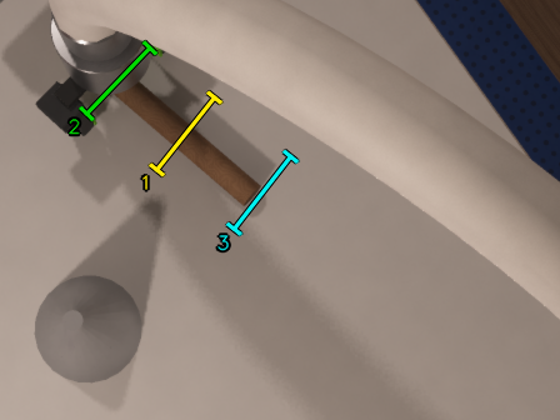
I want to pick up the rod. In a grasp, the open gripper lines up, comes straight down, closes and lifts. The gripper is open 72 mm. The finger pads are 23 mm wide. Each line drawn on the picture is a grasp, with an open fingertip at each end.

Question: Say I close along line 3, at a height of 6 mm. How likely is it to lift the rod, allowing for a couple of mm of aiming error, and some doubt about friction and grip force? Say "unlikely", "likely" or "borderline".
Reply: likely
